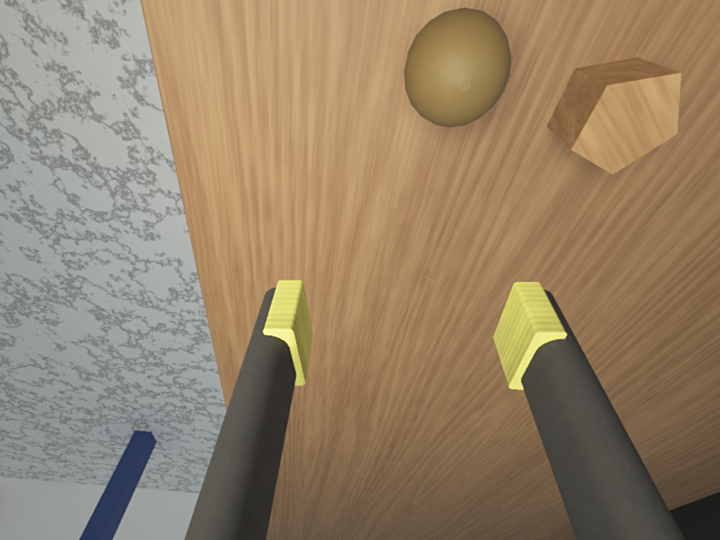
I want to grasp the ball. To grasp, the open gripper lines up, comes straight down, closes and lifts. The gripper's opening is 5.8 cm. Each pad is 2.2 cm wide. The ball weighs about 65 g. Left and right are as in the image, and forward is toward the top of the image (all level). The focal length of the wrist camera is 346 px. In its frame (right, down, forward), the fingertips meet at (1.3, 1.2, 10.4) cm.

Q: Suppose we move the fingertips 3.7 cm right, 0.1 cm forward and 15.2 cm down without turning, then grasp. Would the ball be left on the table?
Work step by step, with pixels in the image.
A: Open fingertips: (401, 128) and (495, 127)
Their height above the table: 3.5 cm
Way in: clear.
The fingers overlap it by 1.7 cm from their tips.
They meet a corner or a slope.
That's too steep for friction to hold.
Answer: Yes.

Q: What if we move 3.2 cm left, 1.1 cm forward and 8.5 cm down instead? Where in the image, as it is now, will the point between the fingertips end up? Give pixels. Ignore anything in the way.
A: (324, 156)

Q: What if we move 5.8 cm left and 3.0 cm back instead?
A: (237, 362)

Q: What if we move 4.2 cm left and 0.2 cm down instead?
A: (268, 303)

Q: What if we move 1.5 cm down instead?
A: (401, 277)
